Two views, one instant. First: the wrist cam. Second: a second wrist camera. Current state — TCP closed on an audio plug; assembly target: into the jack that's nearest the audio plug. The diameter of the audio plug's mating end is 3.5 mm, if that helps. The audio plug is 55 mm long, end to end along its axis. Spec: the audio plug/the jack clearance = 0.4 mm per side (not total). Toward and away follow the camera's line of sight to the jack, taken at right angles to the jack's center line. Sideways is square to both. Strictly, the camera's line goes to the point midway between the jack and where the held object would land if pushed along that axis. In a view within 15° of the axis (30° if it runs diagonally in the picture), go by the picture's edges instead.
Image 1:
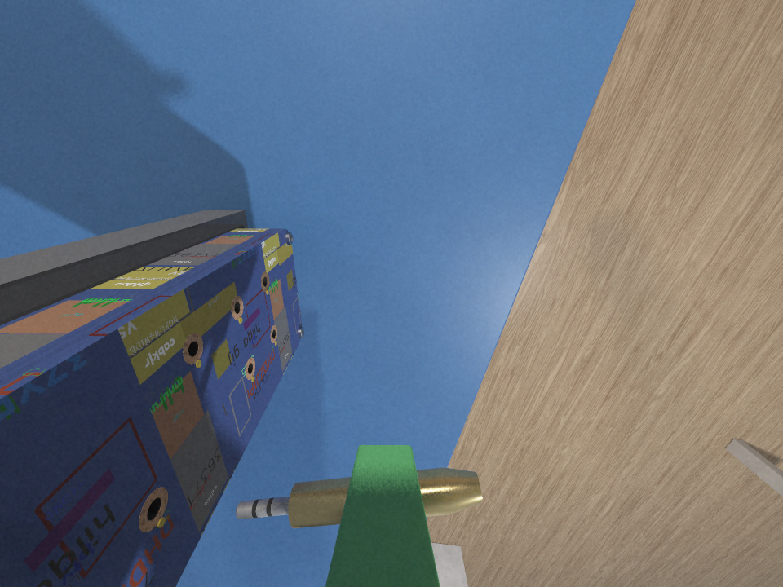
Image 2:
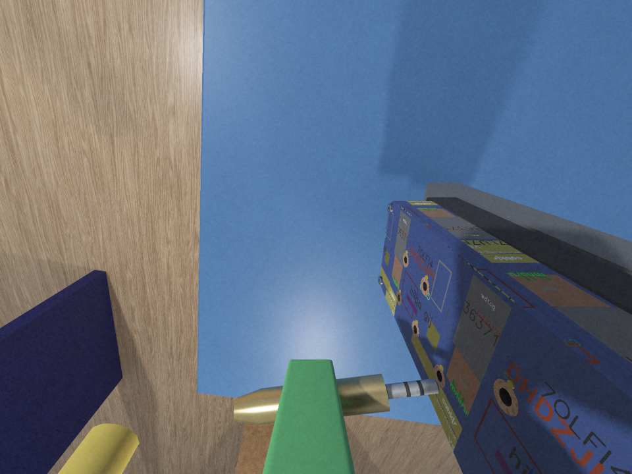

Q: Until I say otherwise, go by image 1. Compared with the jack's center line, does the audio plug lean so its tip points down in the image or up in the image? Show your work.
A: Tip at (238, 510)
50 mm back along its center line: (453, 489)
If it were straight, that would be at (453, 511)
The difference has a component of 21.7 px up in the image
At about 5.36 px/mm, that's 21.7 / 5.36 = 4.0 mm
Its tail end leans asin(4.0 / 50) = 5° that way, so its tip points down in the image
Final answer: Down

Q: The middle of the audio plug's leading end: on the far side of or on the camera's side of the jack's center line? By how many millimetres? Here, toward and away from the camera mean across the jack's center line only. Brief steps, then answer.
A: Image 1: tip at (238, 510), jack at (154, 508)
Image 2: tip at (437, 385), jack at (505, 396)
Let g be the gap along the axis, d the offset away from image 1's camera, and s the offset downward in image 1
s ≈ 0.1 mm
In image 1 it looks 16.7 mm out along the axis: 0.85 g + 0.53 d = 16.7
In image 2 it looks -2.4 mm across the axis (down is positive): -0.91 d + 0.42 s = -2.4
Solving: g = 18.0 mm, d = 2.7 mm
Final answer: 2.7 mm to the far side

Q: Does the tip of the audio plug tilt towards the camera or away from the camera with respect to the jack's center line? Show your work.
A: If it were straight, the audio plug would be seen about 68° from end-on
It's seen about 59° from end-on
Its tail end leans 68 - 59 = 9° towards the camera, so its tip points away from the camera
Final answer: Away
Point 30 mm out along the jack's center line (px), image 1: (286, 509)
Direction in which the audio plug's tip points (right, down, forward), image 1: [-0.99, 0.15, 0.08]
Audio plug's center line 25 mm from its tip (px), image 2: (344, 396)
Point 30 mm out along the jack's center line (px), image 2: (393, 396)
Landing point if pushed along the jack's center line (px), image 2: (504, 386)
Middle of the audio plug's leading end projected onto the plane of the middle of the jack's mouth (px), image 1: (161, 509)
